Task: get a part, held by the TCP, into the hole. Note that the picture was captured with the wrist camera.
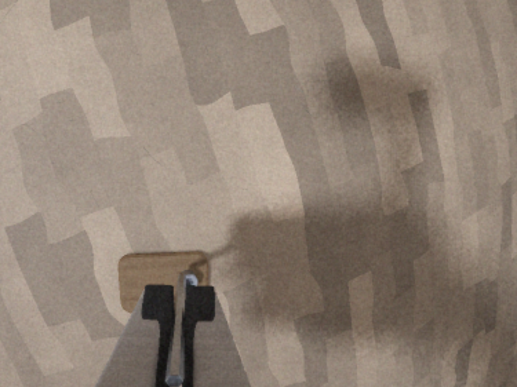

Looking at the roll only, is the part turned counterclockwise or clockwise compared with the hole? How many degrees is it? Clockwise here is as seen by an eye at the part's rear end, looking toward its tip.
Hard to tell from this view: somewhere between 11 deg clockwise and 34 deg counterclockwise. A closer look or another angle would help.
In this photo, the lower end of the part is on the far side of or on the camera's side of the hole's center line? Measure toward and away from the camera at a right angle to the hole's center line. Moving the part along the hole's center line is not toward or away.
Camera's side
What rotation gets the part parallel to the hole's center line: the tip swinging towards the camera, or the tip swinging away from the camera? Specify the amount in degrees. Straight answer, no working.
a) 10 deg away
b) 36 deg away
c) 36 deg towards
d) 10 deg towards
d
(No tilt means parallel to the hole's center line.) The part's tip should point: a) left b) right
a
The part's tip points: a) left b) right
b
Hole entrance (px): [188, 282]
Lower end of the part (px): [181, 276]
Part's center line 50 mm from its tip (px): [178, 318]
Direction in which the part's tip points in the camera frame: [-0.01, 0.00, 1.00]
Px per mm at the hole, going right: 2.4
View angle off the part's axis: 13 deg
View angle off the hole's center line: 24 deg
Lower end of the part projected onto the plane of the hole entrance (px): [181, 274]
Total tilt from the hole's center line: 11 deg
